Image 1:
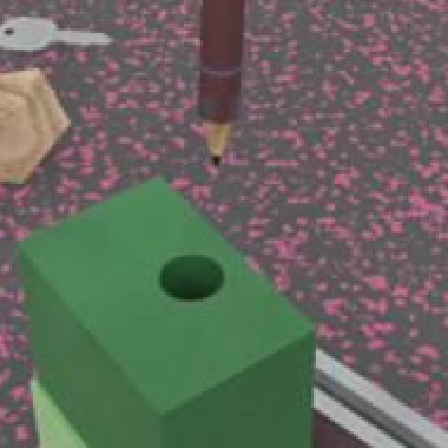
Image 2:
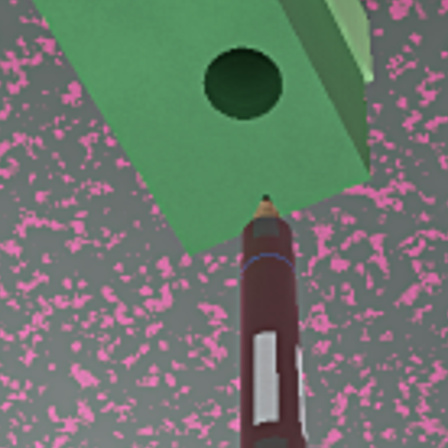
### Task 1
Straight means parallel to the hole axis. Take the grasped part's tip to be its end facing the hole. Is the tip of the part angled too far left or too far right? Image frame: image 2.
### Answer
Too far left

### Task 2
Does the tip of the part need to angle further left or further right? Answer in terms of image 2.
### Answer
Further right

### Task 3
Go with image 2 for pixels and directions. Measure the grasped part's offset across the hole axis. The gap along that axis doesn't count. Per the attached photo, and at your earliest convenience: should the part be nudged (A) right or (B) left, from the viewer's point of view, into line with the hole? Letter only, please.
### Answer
B

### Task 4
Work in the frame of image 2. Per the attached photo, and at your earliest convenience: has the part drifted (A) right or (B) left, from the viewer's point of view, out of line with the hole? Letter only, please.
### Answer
A

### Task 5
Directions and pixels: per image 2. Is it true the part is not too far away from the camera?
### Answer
No

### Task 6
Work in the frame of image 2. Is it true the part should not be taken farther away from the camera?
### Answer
Yes
